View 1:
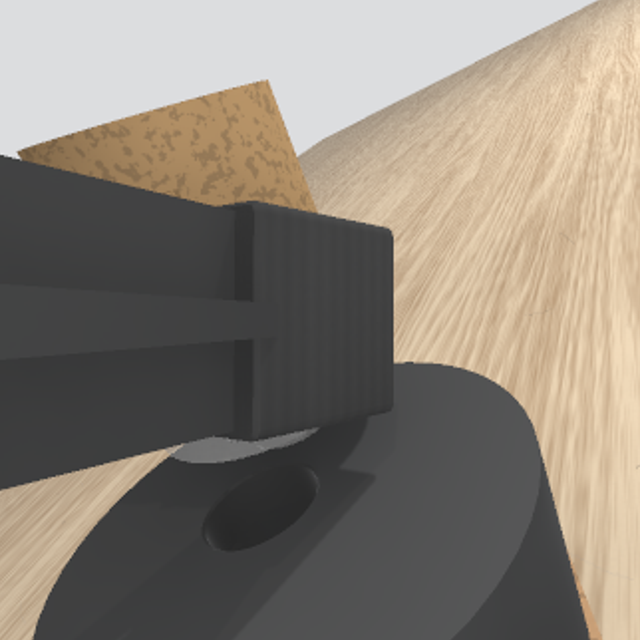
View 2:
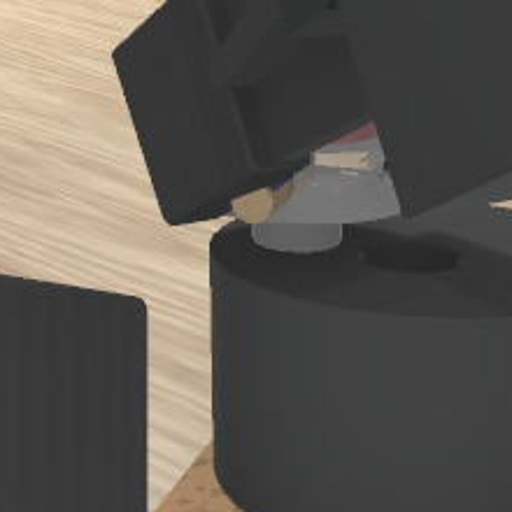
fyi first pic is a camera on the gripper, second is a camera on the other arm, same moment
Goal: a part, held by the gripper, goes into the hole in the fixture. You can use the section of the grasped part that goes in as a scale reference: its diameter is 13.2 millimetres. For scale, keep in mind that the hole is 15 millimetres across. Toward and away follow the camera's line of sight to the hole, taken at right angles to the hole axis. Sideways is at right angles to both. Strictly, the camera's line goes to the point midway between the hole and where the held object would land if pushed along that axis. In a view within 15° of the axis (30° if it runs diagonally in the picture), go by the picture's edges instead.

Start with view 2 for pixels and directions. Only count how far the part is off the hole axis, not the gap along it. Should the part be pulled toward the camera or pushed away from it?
pulled
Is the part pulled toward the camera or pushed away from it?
pushed
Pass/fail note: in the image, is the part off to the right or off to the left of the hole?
Off to the left
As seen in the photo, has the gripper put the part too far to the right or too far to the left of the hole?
It has put it too far to the left.
